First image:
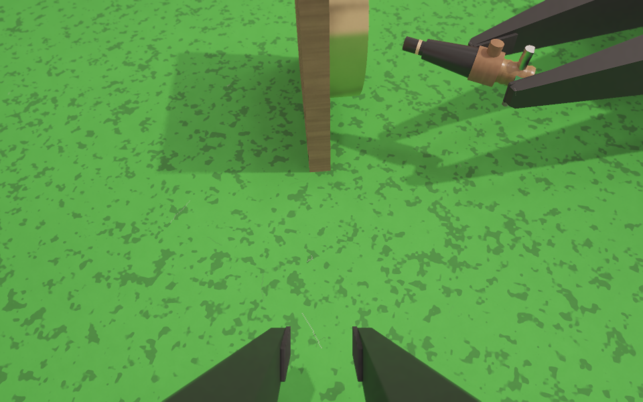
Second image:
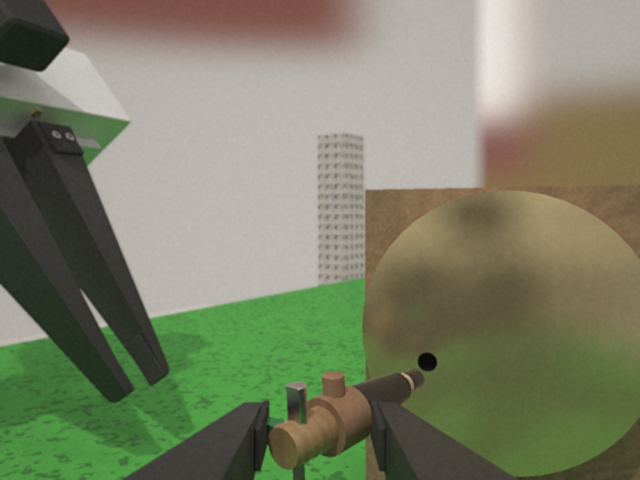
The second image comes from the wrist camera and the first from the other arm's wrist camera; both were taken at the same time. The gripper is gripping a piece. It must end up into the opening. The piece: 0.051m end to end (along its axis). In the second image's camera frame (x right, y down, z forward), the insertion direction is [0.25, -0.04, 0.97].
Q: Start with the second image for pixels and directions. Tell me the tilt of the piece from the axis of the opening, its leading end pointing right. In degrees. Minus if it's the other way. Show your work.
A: Leading end at [415, 378]
50 mm back along its center line: [284, 447]
If it were straight, that would be at [390, 450]
The difference has a component of 113.2 px left
At about 4.96 px/mm, that's 113.2 / 4.96 = 22.8 mm
Its back end leans asin(22.8 / 50) = 27° that way, so its leading end points right
Final answer: 27
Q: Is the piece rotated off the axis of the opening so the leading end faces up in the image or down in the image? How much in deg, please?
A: Up, 5 deg
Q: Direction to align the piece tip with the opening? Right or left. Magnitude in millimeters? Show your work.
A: Leading end at [415, 378], opening at [427, 361]
Gap along the axis ≈ 18.3 mm
Pushed straight in, it lands at [421, 361]
Its miss has a component of 5.7 px left
Scale that way ≈ 3.38 px/mm
Offset = 5.7 / 3.38 = 1.7 mm
Final answer: Right, 1.7 mm
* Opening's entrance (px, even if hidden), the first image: [358, 43]
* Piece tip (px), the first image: [404, 43]
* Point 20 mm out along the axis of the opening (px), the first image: [407, 40]
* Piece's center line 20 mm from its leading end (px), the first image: [452, 57]
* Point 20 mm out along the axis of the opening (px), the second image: [421, 380]
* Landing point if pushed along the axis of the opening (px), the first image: [359, 46]
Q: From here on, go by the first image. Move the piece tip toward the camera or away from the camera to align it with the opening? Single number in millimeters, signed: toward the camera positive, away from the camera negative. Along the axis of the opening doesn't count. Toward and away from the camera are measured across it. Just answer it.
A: -1.4
